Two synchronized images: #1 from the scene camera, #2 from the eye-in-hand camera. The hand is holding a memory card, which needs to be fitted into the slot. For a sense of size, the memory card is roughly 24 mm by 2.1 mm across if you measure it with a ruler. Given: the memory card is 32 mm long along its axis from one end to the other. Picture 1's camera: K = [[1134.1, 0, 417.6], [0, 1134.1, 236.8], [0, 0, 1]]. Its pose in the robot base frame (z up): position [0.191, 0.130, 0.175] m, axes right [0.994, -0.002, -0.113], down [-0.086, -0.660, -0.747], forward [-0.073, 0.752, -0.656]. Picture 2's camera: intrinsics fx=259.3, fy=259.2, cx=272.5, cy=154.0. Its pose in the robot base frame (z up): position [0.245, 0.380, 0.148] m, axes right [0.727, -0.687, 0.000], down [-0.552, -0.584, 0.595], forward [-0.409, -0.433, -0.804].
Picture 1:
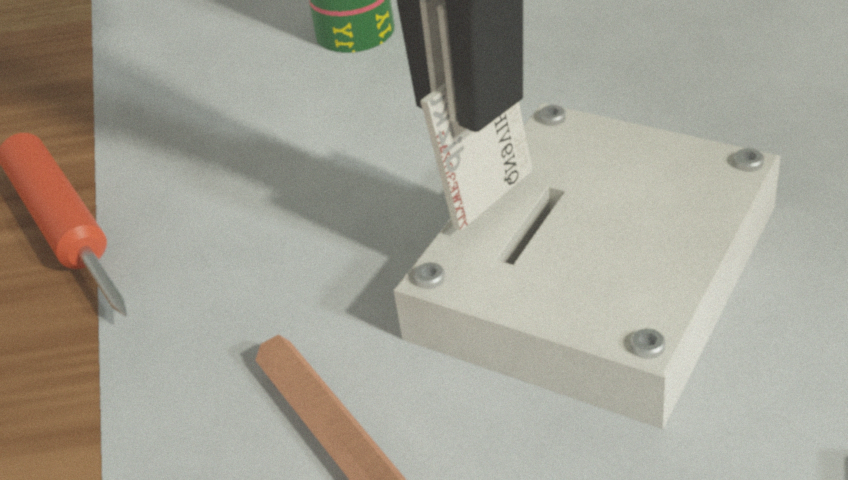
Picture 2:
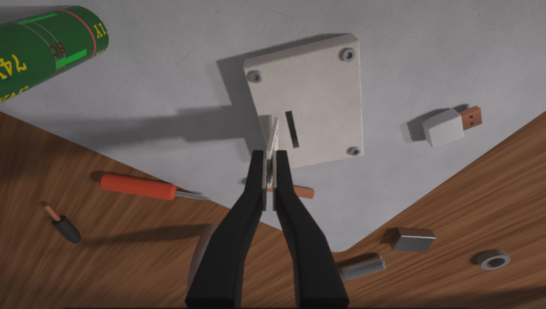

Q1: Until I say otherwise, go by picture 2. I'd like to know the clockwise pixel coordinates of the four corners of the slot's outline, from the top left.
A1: [284, 112], [291, 110], [299, 147], [293, 148]

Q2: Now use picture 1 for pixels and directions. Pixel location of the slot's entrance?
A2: [531, 223]

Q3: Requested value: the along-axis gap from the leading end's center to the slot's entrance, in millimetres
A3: 3 mm

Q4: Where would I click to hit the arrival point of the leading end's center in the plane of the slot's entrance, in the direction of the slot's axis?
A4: [495, 210]

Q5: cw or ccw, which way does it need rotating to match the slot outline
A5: ccw

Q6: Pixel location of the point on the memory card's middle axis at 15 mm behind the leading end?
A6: [480, 141]

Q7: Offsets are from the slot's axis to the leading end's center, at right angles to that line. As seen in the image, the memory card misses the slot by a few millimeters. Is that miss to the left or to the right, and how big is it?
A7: To the left, 8 mm

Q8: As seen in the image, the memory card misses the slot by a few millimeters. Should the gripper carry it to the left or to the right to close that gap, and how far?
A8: To the right, 8 mm

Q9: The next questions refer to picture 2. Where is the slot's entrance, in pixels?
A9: [292, 130]

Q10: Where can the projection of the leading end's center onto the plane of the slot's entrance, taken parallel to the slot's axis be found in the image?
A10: [276, 132]

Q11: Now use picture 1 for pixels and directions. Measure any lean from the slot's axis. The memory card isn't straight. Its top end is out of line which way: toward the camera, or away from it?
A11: away

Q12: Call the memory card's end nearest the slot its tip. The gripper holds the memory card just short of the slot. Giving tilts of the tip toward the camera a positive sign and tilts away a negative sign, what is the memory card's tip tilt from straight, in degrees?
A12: +4°

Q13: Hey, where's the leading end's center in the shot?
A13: [494, 199]

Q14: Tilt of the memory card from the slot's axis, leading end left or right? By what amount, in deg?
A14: right, 7 degrees

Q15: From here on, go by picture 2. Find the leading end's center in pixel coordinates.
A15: [276, 134]

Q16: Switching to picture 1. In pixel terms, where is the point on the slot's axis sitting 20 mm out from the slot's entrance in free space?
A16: [526, 149]

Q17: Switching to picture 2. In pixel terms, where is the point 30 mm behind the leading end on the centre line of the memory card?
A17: [269, 168]

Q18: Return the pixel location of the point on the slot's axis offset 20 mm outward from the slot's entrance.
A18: [294, 150]

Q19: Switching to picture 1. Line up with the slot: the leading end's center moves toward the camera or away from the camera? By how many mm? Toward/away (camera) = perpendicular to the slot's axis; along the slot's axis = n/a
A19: toward, 5 mm

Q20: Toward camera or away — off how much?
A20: 5 mm away from the camera.

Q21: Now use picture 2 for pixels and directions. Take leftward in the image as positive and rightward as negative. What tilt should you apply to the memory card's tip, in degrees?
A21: 8°

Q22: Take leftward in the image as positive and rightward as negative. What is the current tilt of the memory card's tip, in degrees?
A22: -8°
